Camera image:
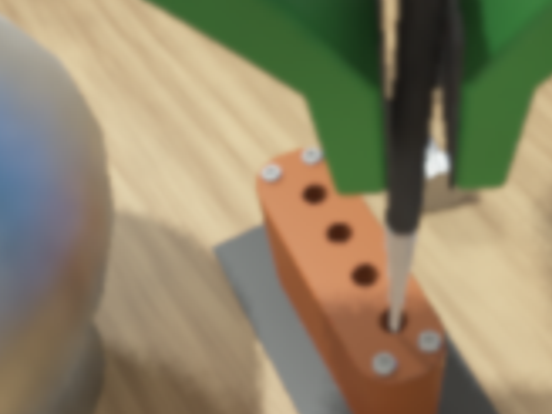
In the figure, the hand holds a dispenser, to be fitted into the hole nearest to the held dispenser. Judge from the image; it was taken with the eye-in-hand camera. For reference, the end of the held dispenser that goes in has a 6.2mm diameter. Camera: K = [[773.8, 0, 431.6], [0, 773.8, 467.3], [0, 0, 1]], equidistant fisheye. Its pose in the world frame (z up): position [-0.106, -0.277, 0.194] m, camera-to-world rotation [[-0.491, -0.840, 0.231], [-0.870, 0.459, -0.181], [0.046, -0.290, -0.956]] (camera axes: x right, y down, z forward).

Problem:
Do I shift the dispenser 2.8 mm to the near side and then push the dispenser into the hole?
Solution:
Not yet. That move goes the wrong way. Move the dispenser 2.8 mm to the far side. Then slide it straight in.

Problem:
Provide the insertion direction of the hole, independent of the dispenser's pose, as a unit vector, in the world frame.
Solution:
[0.00, 0.00, -1.00]

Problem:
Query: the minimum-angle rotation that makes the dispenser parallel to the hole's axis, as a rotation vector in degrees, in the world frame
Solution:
[-3, -1, 0]

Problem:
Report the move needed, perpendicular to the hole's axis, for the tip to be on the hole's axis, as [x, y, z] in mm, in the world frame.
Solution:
[2.6, -1.1, 0.0]

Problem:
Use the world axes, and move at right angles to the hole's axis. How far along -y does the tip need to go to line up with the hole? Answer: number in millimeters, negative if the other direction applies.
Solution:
1.1

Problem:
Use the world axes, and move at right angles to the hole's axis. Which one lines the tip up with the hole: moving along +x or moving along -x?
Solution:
+x
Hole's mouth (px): (393, 320)
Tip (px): (394, 328)
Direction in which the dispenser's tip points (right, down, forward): [-0.08, 0.32, 0.94]
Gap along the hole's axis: 1.5 mm
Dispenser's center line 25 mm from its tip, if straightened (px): (394, 267)
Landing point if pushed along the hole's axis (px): (394, 331)
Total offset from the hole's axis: 2.8 mm
